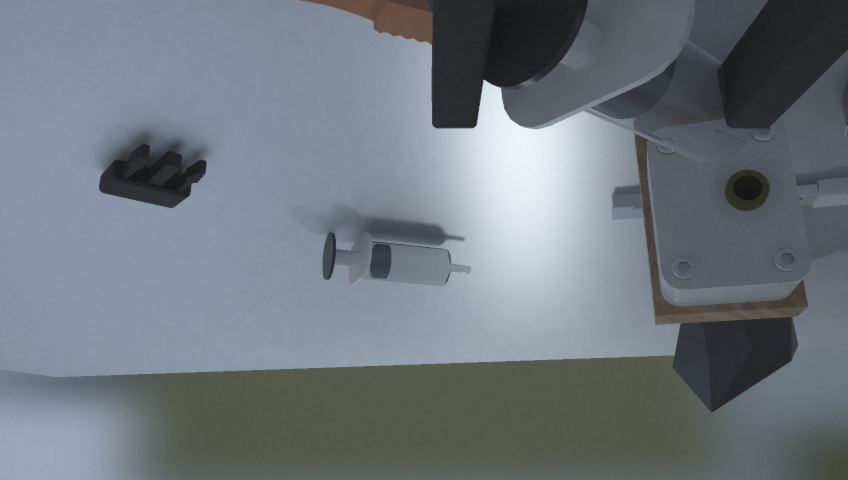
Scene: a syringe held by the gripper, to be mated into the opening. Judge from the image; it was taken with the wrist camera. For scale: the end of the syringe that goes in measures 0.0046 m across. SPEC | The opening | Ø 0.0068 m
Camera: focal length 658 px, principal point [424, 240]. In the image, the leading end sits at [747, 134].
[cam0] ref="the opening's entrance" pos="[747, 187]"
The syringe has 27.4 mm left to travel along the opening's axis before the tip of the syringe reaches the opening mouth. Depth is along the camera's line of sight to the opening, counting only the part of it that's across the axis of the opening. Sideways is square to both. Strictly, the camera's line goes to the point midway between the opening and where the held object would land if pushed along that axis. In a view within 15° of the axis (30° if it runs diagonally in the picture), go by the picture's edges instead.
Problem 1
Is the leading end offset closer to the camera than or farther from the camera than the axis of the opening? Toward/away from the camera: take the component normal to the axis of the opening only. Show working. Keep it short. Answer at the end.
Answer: Leading end at [747, 134], opening at [747, 187]
Gap along the axis ≈ 27.4 mm
Pushed straight in, it lands at [733, 180]
Its miss has a component of 3.8 px farther from the camera
Scale that way ≈ 3.67 px/mm
Offset = 3.8 / 3.67 = 1.0 mm
=> farther

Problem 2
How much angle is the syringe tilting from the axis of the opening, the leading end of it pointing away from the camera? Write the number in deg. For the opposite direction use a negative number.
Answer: 17

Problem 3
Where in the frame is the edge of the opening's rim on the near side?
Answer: [743, 199]

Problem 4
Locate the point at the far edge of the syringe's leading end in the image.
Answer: [749, 126]

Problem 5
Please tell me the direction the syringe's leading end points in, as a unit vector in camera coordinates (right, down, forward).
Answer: [0.77, 0.15, 0.62]

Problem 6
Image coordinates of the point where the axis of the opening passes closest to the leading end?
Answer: [763, 142]

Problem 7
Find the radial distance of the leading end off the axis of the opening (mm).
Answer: 3.8
